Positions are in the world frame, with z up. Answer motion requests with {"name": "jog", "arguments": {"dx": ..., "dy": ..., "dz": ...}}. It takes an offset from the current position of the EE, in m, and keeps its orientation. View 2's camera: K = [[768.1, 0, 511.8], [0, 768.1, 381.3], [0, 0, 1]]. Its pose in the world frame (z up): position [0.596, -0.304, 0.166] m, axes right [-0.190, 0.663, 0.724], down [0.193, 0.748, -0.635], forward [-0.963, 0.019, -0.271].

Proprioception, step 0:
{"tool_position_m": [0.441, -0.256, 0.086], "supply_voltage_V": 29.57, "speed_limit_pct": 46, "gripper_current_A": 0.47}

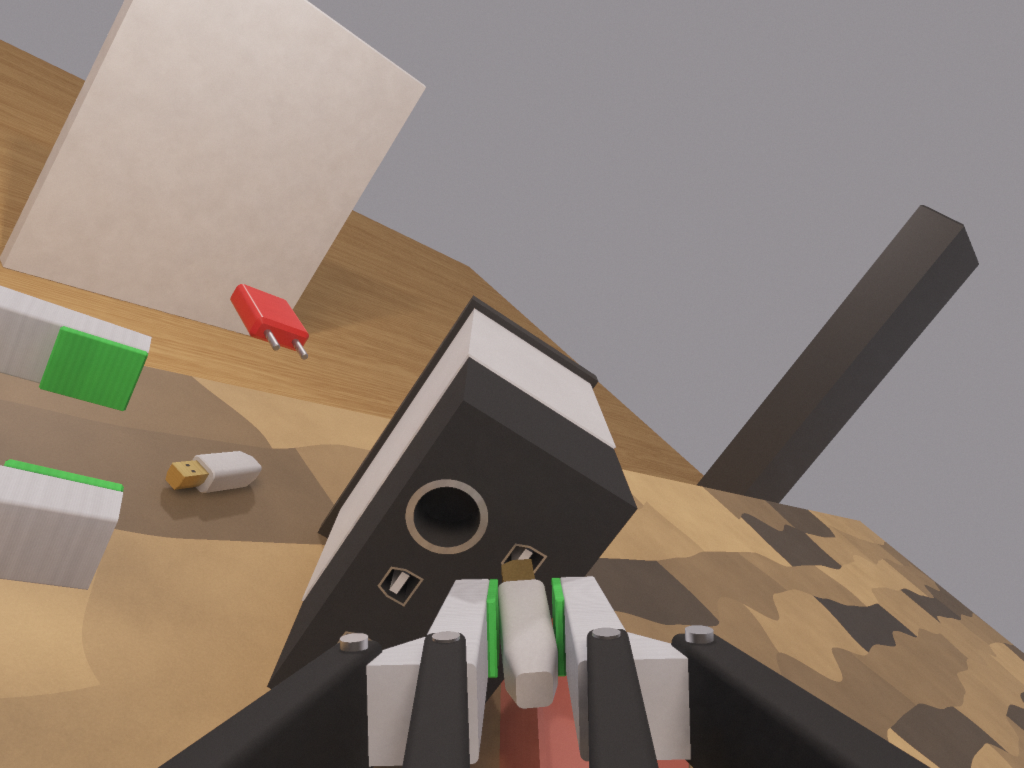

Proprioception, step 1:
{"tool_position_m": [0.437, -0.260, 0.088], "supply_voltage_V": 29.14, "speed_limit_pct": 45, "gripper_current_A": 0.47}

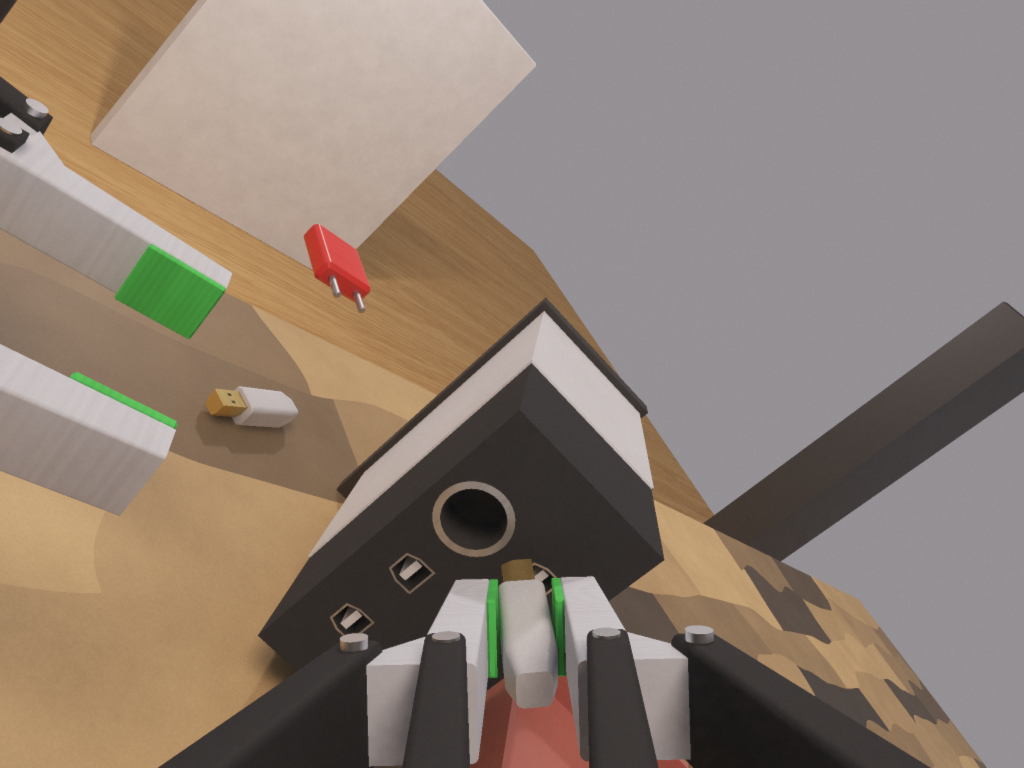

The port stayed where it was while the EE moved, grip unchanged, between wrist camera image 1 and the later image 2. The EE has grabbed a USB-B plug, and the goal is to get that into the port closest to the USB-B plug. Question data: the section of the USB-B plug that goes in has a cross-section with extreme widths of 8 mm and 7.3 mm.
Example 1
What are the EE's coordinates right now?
[0.437, -0.260, 0.088]
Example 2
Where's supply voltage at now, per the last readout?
29.14 V
